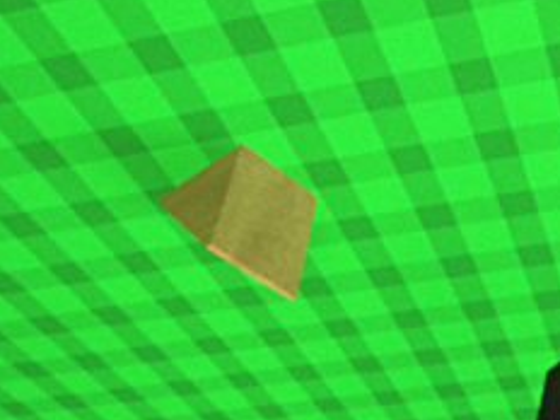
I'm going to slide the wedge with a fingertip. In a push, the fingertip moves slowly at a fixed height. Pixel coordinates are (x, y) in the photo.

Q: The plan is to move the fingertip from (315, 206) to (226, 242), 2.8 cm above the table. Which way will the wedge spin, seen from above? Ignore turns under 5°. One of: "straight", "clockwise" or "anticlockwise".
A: anticlockwise
